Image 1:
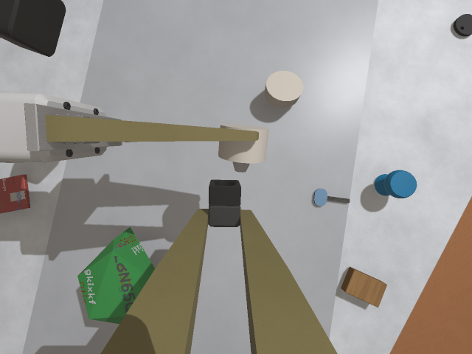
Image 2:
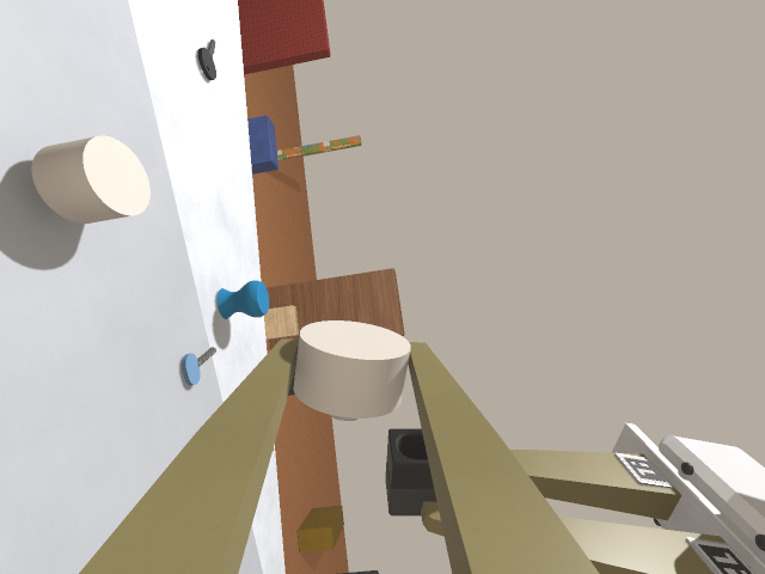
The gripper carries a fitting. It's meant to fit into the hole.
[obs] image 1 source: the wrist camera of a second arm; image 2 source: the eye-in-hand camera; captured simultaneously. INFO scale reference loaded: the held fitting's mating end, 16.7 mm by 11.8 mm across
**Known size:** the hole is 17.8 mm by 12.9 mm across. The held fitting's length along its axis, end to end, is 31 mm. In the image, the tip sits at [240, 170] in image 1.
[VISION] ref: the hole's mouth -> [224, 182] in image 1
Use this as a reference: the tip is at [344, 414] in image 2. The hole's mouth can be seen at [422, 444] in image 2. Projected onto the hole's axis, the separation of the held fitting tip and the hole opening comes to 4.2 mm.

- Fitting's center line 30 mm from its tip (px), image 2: [355, 340]
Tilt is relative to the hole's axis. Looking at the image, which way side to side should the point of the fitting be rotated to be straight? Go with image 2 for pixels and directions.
Right
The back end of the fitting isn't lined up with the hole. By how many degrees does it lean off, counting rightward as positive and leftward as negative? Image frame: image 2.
+6°
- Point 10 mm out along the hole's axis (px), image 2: [425, 421]
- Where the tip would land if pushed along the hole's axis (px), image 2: [344, 423]
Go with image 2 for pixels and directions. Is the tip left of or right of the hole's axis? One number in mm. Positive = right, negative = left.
-29.2
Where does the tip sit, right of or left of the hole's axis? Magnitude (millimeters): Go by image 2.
Left, 29.2 mm
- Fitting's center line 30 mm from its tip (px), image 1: [244, 127]
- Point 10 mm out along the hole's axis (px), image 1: [225, 166]
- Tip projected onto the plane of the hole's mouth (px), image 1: [240, 176]
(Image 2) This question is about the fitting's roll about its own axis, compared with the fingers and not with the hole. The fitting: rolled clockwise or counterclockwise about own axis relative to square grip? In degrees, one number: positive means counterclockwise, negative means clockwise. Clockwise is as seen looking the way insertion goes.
0
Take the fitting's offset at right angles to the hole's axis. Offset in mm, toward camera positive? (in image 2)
-8.0 mm
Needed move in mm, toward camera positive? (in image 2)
8.0 mm
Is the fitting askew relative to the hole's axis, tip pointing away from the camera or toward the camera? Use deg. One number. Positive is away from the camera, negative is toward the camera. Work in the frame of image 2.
-4
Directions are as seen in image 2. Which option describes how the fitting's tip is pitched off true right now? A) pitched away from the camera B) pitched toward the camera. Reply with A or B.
B
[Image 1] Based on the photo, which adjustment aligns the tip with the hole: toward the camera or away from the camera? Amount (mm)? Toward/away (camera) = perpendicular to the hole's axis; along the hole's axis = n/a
Toward, 28.6 mm
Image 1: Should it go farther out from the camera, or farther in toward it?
Farther in toward the camera, 28.6 mm.
